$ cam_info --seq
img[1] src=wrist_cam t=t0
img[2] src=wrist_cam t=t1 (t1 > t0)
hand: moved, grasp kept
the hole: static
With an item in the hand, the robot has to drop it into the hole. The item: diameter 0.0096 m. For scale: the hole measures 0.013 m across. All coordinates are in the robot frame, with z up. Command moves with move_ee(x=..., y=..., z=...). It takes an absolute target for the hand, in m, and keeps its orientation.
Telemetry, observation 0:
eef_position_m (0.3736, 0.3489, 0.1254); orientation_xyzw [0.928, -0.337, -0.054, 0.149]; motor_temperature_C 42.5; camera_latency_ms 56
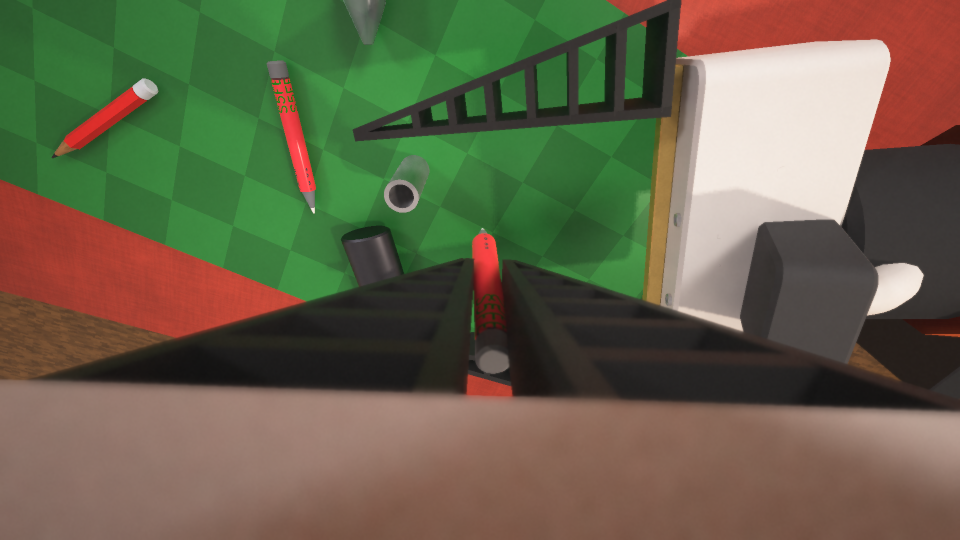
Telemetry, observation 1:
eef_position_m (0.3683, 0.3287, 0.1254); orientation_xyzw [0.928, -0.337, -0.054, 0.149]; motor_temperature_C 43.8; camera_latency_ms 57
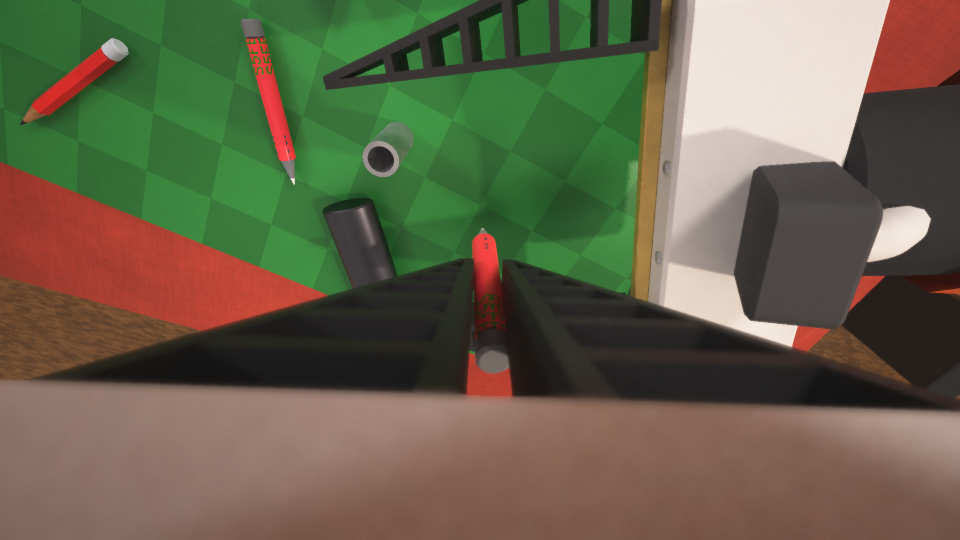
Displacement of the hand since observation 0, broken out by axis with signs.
(-0.0053, -0.0202, 0.0000)
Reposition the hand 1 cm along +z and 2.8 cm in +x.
move_ee(x=0.3963, y=0.3287, z=0.1354)
